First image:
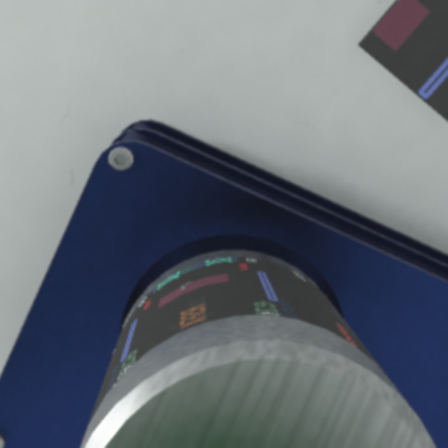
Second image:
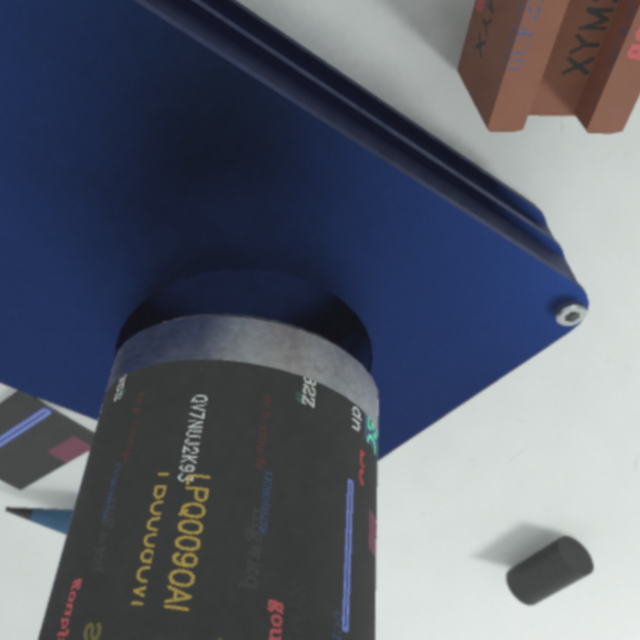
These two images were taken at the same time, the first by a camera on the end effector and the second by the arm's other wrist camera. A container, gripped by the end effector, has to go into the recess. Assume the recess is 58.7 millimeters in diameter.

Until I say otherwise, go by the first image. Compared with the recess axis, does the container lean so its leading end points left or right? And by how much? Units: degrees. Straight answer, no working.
left, 5 deg
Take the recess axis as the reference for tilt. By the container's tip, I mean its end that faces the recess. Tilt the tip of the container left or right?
Right
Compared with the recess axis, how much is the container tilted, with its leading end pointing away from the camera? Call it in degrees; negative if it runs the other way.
12
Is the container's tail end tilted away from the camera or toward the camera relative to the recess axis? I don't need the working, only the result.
toward
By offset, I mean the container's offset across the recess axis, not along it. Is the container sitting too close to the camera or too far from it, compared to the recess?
Too far
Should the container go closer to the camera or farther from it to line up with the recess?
Closer
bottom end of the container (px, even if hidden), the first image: [232, 364]
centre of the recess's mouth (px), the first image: [233, 342]
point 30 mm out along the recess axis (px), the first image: [227, 412]
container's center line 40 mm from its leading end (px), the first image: [243, 435]
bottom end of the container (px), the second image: [243, 384]
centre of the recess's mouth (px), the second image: [242, 366]
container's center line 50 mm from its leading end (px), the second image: [208, 629]
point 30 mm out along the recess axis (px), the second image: [242, 481]
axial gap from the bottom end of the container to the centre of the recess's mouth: 7.1 mm
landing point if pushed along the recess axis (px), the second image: [243, 360]
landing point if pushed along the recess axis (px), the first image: [233, 349]
